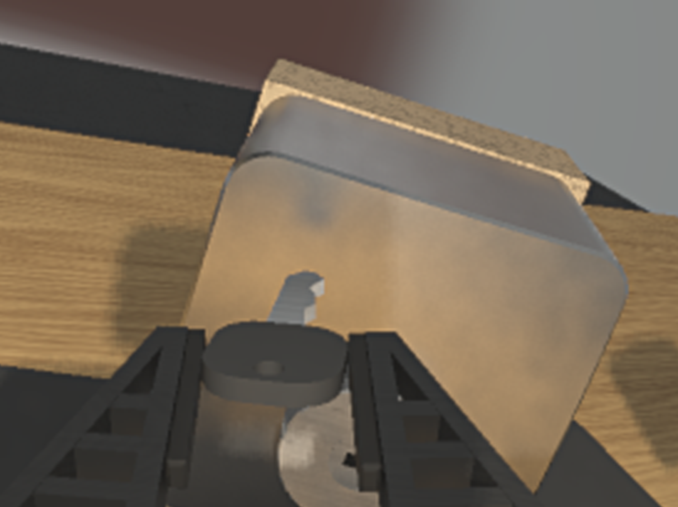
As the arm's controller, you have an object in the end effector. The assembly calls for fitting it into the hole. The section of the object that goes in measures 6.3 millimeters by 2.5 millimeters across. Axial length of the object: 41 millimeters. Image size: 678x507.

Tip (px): (308, 278)
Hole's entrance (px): (362, 463)
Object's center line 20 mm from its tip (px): (289, 326)
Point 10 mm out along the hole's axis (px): (361, 494)
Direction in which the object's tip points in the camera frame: [0.16, -0.14, 0.98]
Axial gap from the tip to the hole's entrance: 2.5 mm
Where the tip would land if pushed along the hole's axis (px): (309, 272)
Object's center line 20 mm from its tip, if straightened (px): (299, 329)
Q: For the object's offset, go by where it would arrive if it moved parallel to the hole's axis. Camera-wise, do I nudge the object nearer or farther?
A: farther
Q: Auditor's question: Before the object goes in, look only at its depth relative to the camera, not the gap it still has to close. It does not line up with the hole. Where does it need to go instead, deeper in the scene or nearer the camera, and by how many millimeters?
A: Deeper in the scene, 36.6 mm
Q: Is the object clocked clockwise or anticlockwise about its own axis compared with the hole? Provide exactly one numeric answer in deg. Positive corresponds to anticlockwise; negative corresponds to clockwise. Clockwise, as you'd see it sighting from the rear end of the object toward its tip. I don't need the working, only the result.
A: 15
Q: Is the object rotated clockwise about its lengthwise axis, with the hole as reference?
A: No
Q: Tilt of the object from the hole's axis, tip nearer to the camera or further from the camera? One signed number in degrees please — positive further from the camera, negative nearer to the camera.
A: 1
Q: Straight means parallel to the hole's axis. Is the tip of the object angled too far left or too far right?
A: Too far right
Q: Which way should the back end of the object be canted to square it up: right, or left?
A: It should be canted right.
